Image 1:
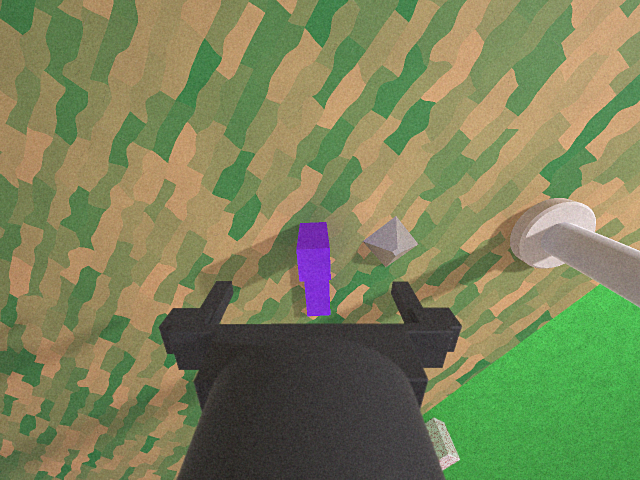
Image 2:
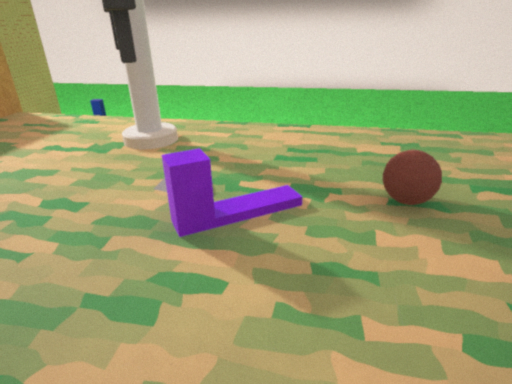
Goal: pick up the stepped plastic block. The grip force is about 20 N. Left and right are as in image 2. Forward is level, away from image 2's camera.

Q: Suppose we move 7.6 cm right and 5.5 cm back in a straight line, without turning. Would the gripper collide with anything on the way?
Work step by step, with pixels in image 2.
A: Path of the gripper's tip: [124, 54] to [215, 60]
Height above the table: 16.5 cm to 16.5 cm
Nothing is in the way.
Answer: No
